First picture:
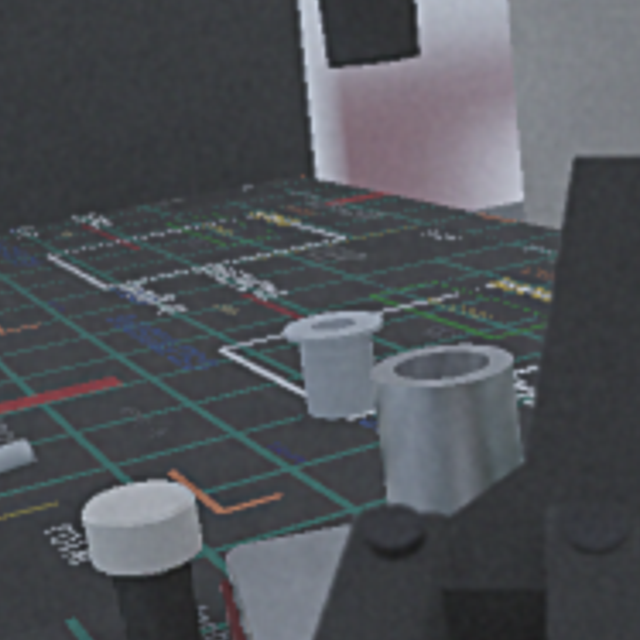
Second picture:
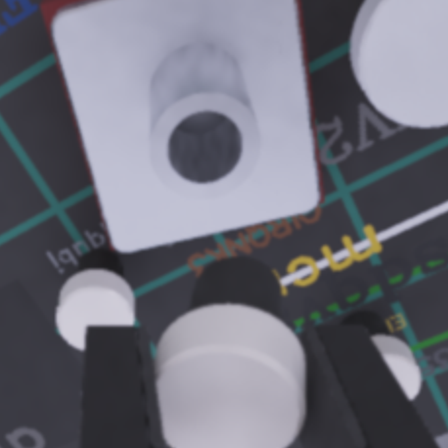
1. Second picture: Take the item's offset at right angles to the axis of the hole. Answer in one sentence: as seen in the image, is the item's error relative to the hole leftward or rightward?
Its error is rightward.
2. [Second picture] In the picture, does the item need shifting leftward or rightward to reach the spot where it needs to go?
It needs shifting leftward.
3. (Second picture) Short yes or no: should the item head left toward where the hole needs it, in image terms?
Yes
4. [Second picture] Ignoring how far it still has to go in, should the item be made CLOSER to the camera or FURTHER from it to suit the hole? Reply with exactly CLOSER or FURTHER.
CLOSER
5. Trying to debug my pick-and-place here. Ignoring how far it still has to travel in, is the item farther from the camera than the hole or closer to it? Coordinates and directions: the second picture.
Farther
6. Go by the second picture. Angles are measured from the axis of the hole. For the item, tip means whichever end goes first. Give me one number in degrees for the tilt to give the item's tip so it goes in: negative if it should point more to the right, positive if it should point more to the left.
+9°
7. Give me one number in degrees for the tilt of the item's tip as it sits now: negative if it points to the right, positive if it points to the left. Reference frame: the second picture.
-9°
